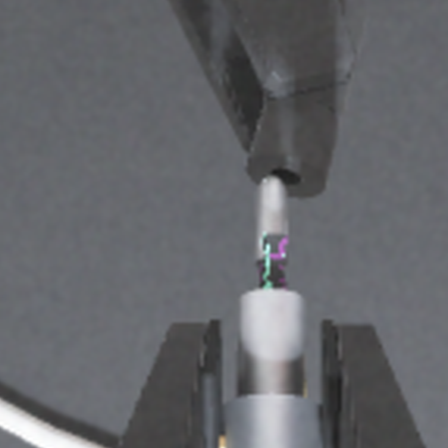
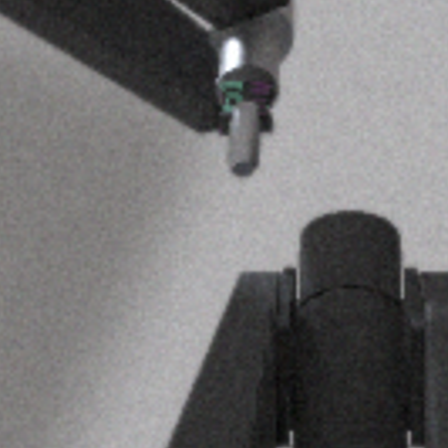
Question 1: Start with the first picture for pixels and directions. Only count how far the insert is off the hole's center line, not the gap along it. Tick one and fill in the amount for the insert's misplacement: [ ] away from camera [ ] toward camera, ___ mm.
Toward camera, 16.2 mm

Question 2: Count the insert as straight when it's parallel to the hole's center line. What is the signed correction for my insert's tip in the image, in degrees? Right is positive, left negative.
14°

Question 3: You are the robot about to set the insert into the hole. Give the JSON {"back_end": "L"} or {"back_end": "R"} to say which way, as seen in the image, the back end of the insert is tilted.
{"back_end": "R"}
